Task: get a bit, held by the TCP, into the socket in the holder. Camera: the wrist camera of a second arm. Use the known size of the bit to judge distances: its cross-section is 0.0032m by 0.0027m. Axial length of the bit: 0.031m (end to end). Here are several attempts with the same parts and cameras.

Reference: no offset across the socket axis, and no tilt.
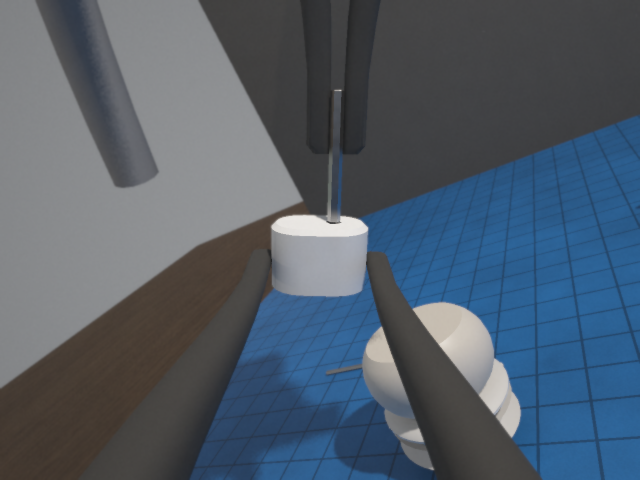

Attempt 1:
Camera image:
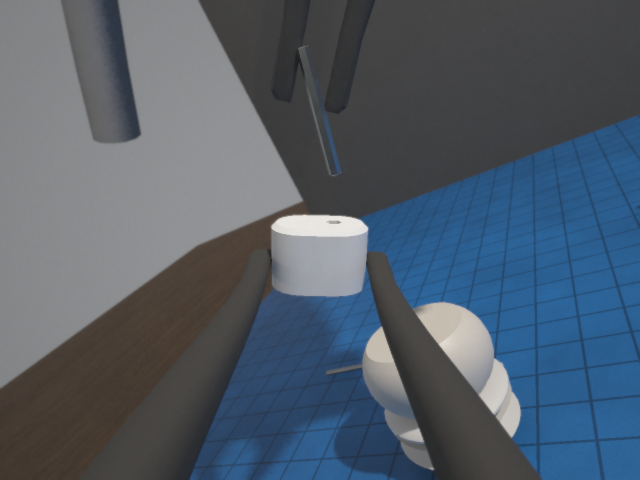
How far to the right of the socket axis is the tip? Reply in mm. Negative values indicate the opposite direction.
0
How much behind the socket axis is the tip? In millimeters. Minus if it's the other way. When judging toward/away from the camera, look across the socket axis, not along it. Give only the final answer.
7
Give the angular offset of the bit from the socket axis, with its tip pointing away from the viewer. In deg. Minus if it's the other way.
2
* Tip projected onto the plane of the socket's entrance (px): (334,215)

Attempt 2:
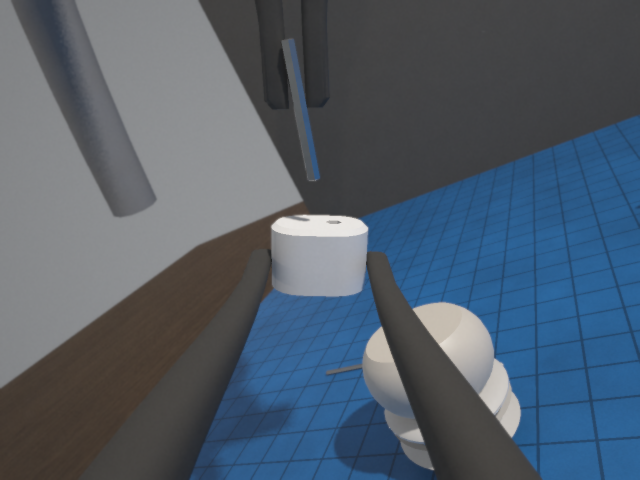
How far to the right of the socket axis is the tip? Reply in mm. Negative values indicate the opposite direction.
-5
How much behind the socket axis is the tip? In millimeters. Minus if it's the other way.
-2
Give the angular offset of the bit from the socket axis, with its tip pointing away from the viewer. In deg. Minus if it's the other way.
2
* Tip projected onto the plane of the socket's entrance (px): (313,224)
